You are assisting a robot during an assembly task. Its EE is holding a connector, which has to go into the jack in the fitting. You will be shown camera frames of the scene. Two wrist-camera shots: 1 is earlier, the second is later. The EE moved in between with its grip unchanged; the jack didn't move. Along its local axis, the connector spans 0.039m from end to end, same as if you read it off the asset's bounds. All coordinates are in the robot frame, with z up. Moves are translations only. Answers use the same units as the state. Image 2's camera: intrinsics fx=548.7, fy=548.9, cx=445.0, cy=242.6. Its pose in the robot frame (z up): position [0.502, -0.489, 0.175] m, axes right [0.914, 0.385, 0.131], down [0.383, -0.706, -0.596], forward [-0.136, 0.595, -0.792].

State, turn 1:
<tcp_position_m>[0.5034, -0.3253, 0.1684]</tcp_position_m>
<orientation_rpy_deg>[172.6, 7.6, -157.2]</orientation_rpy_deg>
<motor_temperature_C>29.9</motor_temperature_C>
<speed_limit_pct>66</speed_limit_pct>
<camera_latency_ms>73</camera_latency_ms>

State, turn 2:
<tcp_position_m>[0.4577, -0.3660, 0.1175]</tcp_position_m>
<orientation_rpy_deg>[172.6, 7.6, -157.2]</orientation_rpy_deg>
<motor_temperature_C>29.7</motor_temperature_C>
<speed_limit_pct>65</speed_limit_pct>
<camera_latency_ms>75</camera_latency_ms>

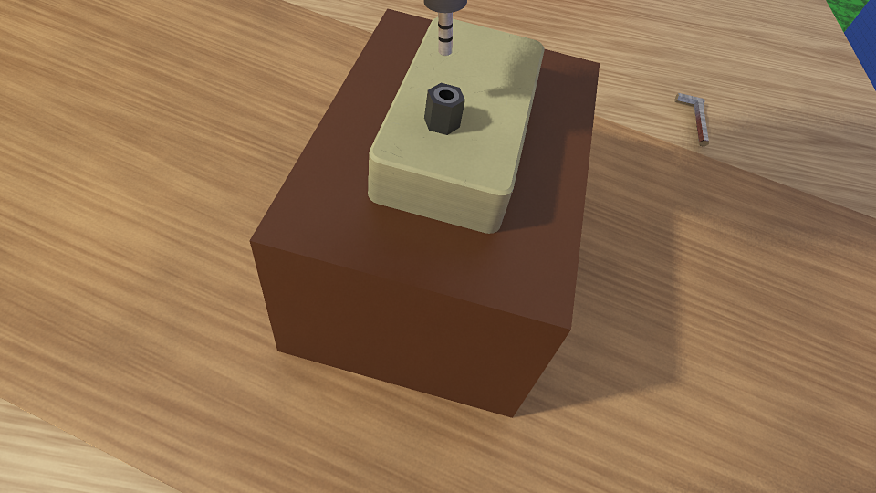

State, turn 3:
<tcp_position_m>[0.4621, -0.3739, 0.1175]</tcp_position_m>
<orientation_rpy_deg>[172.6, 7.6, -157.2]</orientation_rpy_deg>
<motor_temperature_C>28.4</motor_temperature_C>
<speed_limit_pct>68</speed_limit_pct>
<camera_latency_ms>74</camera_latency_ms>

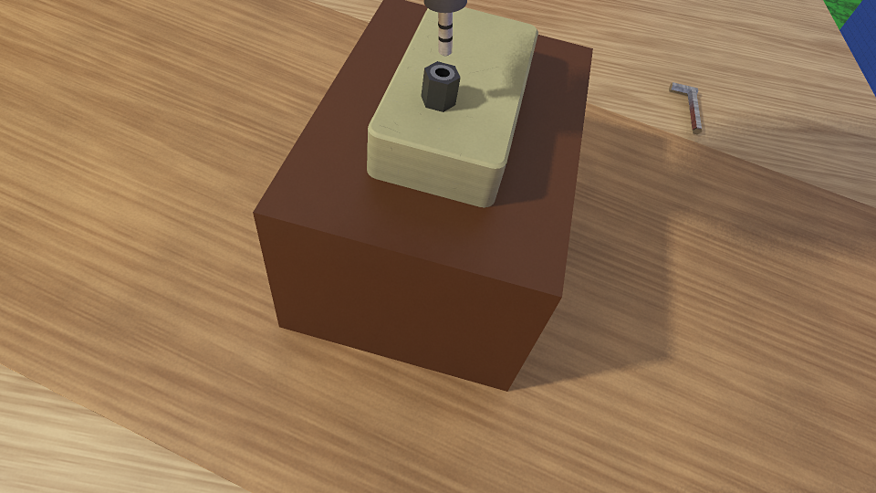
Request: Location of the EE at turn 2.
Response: [0.4577, -0.3660, 0.1175]
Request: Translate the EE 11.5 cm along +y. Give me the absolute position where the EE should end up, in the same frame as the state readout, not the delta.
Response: [0.4621, -0.2589, 0.1175]
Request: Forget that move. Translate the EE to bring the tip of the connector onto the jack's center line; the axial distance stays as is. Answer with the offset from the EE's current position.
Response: [0.0000, 0.0001, 0.0000]
